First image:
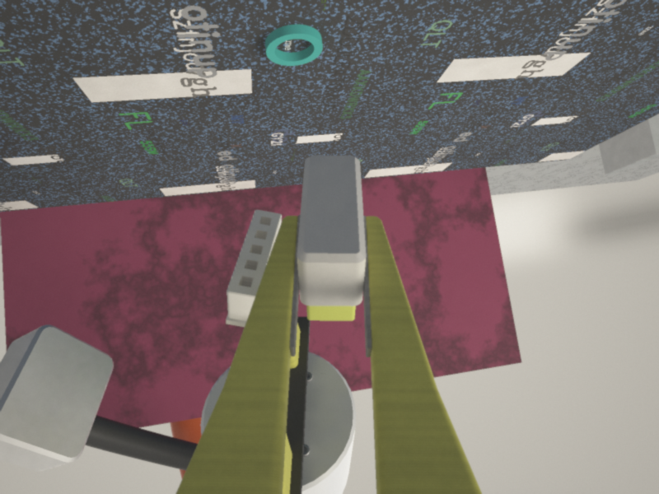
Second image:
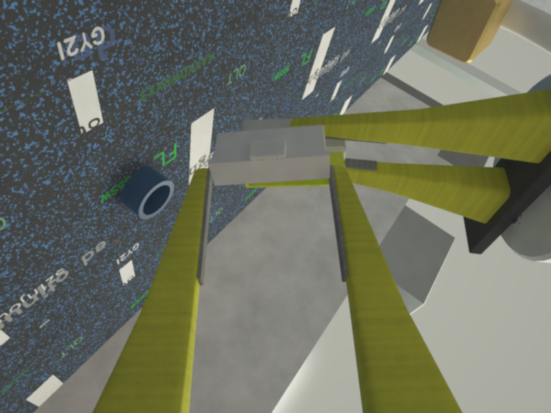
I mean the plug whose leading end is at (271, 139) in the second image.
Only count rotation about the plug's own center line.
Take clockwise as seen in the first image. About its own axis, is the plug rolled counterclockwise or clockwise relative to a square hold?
clockwise
